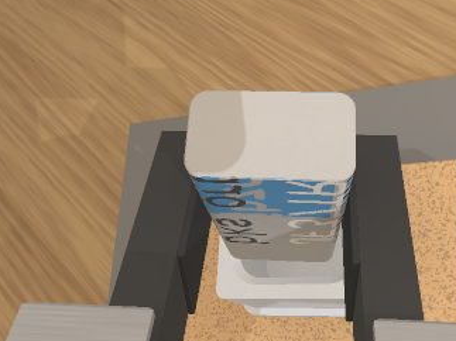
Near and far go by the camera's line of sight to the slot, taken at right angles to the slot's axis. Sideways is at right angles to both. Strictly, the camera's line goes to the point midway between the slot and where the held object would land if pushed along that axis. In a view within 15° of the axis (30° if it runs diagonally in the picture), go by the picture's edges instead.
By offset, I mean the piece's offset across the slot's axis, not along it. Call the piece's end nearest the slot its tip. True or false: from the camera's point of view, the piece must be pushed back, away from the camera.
True
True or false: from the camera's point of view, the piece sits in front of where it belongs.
True
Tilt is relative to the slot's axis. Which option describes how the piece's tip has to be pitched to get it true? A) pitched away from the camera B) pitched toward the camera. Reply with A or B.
B
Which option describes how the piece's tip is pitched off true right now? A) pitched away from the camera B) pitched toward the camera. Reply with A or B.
A
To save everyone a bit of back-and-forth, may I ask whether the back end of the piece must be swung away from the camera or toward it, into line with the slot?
Away
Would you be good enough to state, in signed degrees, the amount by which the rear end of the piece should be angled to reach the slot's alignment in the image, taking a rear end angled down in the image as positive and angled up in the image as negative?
+11°
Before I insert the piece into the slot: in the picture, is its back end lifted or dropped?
Lifted
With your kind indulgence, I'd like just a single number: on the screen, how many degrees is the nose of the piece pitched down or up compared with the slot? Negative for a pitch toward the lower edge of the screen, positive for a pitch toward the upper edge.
-11°
